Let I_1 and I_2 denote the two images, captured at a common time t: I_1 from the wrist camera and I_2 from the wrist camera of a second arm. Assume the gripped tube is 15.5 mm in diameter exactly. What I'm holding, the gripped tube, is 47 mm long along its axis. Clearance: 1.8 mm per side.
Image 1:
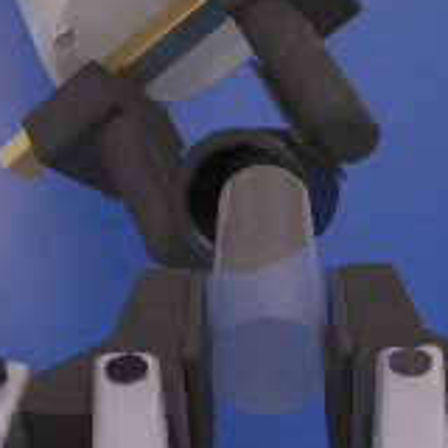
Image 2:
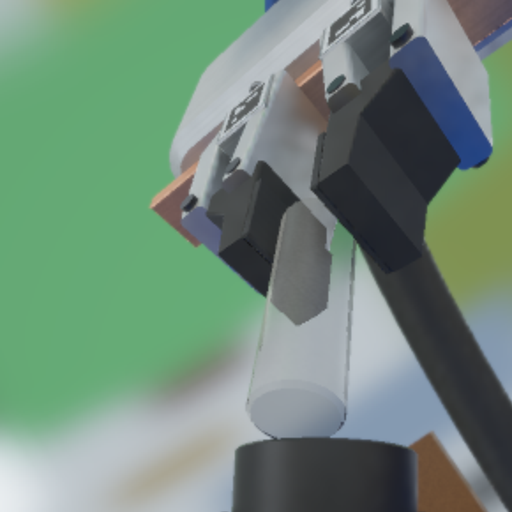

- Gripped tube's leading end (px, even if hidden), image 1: (264, 204)
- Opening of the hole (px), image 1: (237, 200)
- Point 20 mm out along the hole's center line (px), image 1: (202, 209)
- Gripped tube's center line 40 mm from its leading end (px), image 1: (267, 335)
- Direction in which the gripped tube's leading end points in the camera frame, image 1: [-0.02, -0.44, 0.90]
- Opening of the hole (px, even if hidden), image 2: (326, 452)
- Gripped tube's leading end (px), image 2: (295, 417)
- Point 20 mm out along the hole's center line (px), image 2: (329, 321)
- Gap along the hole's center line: 6 mm
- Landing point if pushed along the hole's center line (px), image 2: (294, 455)
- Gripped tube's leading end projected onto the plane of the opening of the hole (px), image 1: (272, 201)
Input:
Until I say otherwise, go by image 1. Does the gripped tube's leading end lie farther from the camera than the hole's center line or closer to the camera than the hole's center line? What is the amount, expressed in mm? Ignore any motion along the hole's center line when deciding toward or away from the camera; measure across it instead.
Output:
Closer, 6 mm
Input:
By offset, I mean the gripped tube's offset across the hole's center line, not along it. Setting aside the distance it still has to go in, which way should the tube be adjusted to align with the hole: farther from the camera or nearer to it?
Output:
Farther
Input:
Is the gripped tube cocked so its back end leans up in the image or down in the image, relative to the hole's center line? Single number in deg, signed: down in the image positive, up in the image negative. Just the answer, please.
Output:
25
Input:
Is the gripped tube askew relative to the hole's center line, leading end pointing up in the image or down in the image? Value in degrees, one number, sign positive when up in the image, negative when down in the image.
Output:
25
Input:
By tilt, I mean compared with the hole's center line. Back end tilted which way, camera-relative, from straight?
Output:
Toward the camera.
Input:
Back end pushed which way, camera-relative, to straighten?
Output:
Away from the camera.
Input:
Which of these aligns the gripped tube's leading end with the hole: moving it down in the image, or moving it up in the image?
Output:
Up
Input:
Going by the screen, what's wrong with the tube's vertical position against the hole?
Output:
It's low
